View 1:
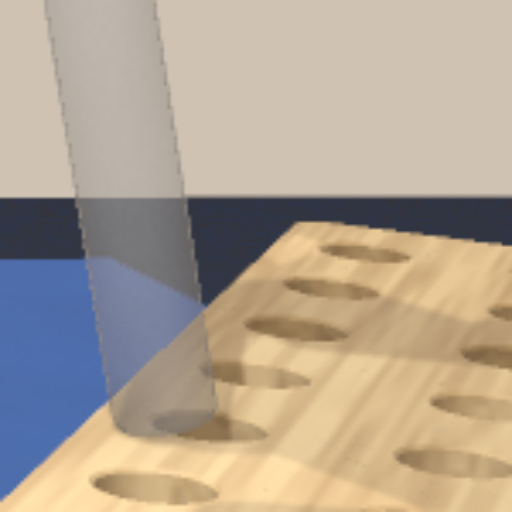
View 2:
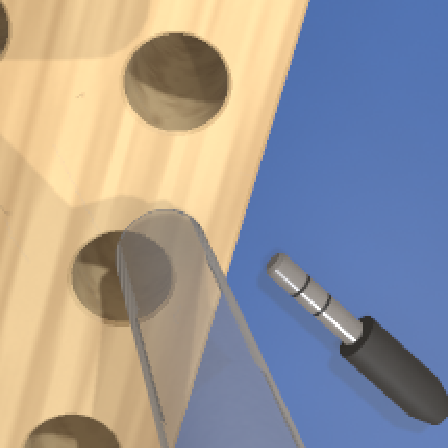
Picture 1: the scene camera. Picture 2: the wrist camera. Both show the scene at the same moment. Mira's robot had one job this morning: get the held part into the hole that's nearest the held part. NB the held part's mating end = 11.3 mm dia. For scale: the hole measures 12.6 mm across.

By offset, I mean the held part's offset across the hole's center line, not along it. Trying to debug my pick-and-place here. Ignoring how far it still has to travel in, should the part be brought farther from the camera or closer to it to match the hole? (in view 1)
Farther
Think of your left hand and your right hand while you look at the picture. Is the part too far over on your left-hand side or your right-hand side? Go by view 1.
It's too far over on the left-hand side.
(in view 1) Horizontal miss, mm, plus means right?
-5 mm
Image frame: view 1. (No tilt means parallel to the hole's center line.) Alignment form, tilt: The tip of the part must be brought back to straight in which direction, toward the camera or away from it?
The tip must be brought back 6° toward the camera.
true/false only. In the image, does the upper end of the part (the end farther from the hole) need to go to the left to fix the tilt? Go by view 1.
false
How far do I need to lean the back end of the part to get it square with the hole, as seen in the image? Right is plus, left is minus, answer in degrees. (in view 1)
14°
